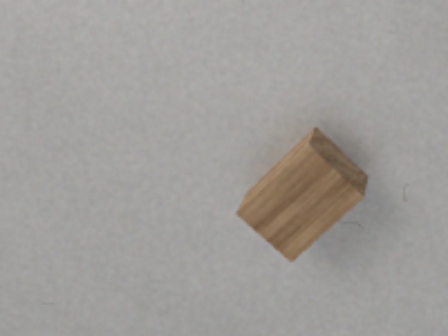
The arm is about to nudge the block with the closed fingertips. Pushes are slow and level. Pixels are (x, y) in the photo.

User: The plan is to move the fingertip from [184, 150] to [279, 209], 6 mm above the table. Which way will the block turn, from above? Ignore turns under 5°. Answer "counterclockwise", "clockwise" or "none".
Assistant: counterclockwise
